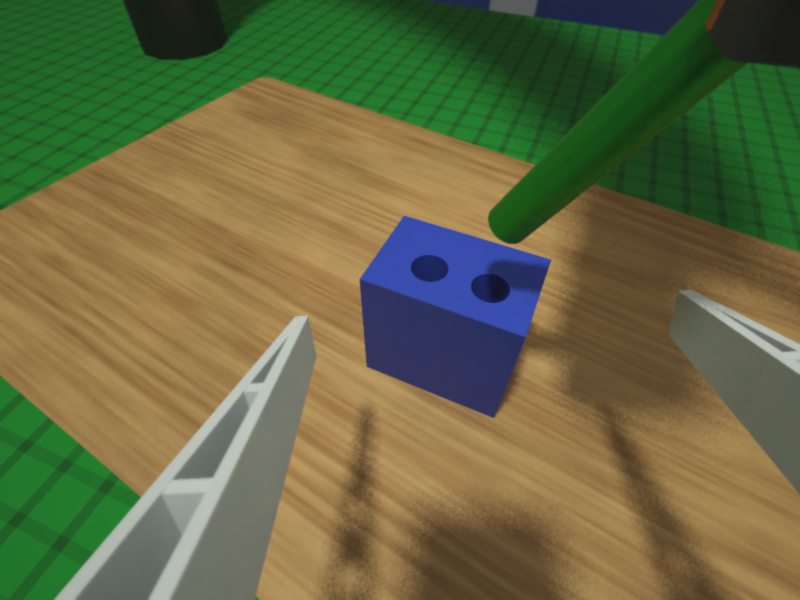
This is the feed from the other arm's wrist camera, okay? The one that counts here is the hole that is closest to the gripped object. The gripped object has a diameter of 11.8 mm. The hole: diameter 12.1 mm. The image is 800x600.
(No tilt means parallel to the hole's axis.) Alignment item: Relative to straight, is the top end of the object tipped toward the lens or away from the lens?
The top end is tipped 13° toward the lens.
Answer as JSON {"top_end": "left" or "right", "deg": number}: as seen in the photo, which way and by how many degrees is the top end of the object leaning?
{"top_end": "right", "deg": 23}
